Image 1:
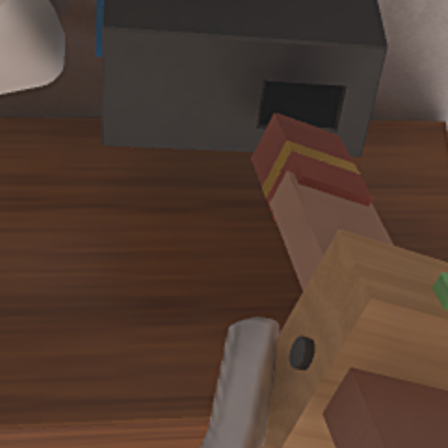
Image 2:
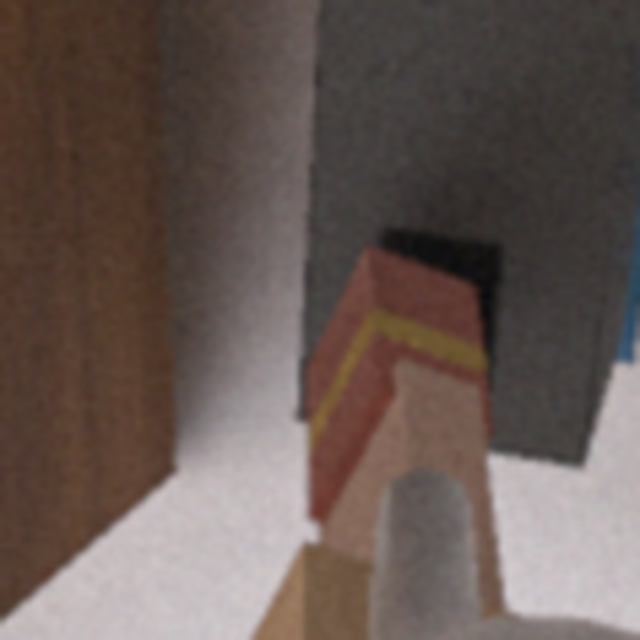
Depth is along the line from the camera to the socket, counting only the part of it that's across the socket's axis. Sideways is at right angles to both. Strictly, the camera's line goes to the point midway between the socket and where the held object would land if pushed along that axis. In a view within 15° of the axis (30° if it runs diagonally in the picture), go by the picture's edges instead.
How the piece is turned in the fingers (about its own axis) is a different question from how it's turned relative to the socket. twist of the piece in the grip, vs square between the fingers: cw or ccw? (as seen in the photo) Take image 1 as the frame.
cw

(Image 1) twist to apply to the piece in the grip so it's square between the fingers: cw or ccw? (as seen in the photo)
ccw

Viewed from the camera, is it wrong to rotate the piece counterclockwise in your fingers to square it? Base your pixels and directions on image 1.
No

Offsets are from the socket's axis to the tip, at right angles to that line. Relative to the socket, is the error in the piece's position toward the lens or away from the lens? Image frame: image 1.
Away from the lens

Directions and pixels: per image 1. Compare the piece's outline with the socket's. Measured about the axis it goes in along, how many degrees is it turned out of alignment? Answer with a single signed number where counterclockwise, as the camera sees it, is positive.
-21.0 degrees

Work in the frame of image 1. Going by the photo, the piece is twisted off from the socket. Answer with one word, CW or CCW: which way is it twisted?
CW

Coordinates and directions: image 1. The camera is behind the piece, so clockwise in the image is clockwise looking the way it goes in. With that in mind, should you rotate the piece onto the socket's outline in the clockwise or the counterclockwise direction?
Rotate it in the counterclockwise direction.

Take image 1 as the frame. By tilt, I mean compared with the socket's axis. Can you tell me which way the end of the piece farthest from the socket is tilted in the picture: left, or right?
Right

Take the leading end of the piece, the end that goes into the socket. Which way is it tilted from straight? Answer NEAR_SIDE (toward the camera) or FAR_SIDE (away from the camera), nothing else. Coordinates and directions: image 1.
FAR_SIDE

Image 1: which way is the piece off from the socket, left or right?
left
